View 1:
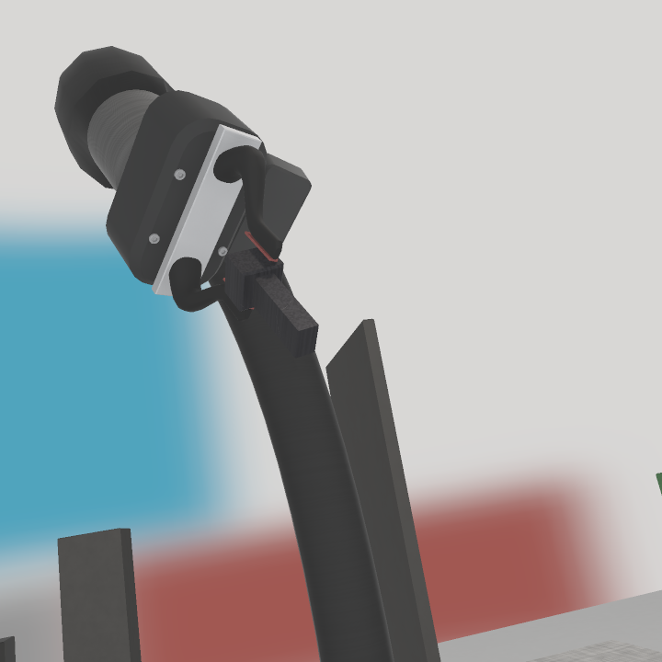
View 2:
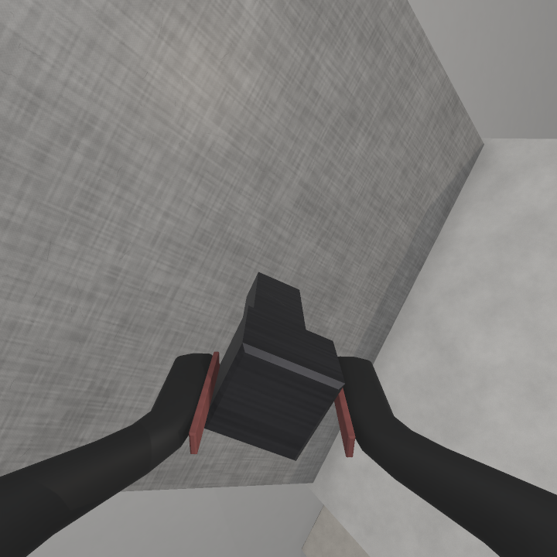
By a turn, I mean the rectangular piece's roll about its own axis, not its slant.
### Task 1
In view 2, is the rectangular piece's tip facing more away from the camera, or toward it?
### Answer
Away
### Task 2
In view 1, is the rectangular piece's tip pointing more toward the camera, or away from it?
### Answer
Toward
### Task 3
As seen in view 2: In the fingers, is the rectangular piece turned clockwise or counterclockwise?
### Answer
Clockwise
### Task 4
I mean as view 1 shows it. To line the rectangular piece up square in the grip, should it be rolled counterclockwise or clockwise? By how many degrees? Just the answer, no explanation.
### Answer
23.7° clockwise
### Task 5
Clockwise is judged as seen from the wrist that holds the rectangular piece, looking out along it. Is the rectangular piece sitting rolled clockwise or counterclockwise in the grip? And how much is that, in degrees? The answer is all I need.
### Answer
23.7° clockwise
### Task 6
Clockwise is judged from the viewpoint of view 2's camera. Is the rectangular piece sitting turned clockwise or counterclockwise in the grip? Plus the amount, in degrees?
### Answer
23.7° clockwise
